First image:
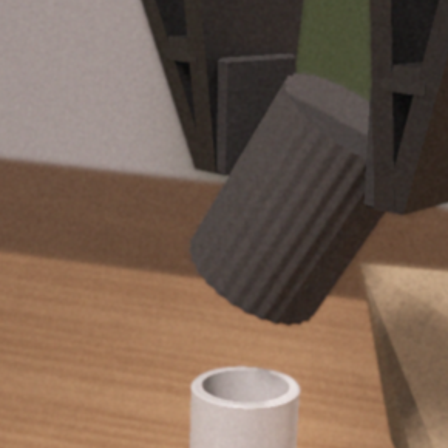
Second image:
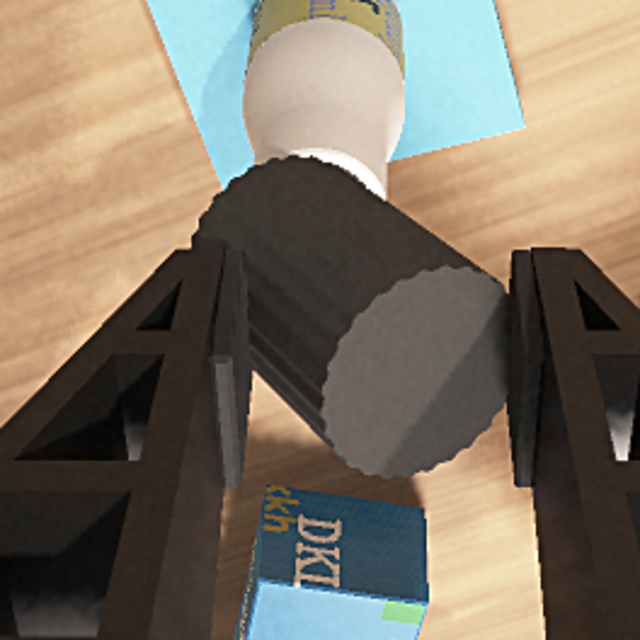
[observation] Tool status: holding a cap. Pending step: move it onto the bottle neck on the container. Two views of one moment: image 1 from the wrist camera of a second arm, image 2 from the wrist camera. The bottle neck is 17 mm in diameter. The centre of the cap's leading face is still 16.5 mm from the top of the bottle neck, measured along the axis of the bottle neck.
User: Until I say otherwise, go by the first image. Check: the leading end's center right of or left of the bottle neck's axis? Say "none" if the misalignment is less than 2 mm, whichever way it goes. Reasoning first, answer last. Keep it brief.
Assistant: Leading end at x=254, y=275, bottle neck at x=245, y=385
Gap along the axis ≈ 16.5 mm
Pushed straight on, it lands at x=250, y=372
Its miss has a component of 3.9 px right
Scale that way ≈ 6.24 px/mm
Offset = 3.9 / 6.24 = 0.6 mm
Answer: none

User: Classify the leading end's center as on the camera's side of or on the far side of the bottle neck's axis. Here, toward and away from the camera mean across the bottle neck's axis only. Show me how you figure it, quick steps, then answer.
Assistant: The first image: leading end at x=254, y=275, bottle neck at x=245, y=385
The second image: leading end at x=281, y=251, bottle neck at x=317, y=210
Let g be the gap along the axis, d the offset away from the first image's camera, and s the offset to the right in the first image
s ≈ 0.6 mm
In the first image it looks 17.5 mm out along the axis: 0.93 g + 0.37 d = 17.5
In the second image it looks 4.8 mm out along the axis: 0.52 g - 0.59 d - 0.61 s = 4.8
Solving: g = 16.5 mm, d = 5.8 mm
Answer: far side

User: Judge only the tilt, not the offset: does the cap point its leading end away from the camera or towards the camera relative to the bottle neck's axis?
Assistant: away

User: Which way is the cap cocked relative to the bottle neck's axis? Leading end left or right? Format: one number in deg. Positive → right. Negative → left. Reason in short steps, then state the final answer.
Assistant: Leading end at x=254, y=275
30 mm back along its center line: x=351, y=124
If it were straight, that would be at x=262, y=84
The difference has a component of 89.1 px right
At about 6.74 px/mm, that's 89.1 / 6.74 = 13.2 mm
Its back end leans asin(13.2 / 30) = 26° that way, so its leading end points left
Answer: -26
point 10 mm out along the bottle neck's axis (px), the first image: x=248, y=325
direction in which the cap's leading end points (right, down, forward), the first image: [-0.52, 0.72, 0.46]
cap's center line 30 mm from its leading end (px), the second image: x=422, y=372
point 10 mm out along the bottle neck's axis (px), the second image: x=314, y=255
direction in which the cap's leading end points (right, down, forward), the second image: [-0.50, -0.44, 0.75]
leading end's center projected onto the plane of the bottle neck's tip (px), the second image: x=288, y=177

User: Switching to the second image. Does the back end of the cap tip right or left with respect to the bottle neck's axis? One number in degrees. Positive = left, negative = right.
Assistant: -29
